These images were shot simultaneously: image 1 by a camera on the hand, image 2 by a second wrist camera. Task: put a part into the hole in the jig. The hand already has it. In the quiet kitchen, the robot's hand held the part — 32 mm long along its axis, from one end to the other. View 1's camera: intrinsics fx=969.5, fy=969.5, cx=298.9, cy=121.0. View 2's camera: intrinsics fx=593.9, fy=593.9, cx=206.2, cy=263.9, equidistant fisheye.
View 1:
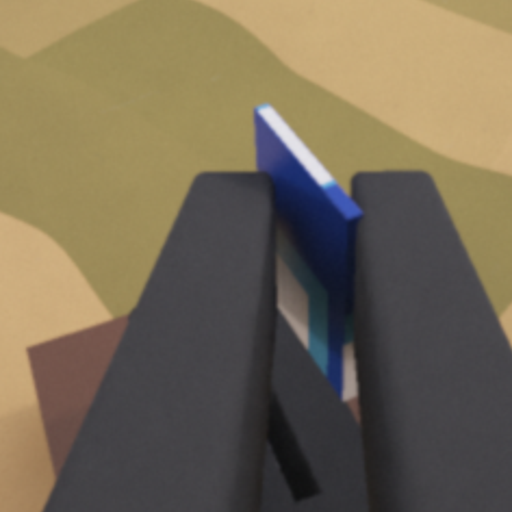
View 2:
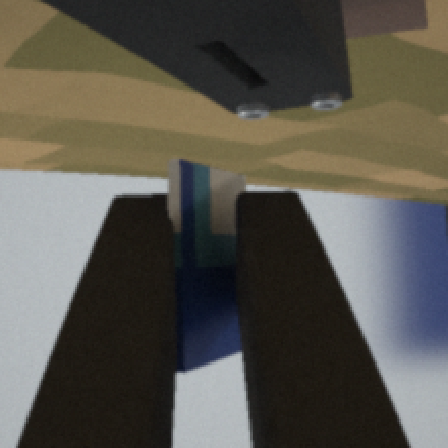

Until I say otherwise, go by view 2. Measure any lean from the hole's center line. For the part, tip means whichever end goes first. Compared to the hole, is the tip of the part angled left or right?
Right.
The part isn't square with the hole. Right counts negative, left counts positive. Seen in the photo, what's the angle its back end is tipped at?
2°
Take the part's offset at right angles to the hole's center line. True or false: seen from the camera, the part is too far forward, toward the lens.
False
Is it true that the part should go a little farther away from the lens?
No
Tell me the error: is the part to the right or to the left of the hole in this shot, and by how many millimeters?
To the left, 5.6 millimeters
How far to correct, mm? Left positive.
-5.6 mm
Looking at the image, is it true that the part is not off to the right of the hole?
Yes
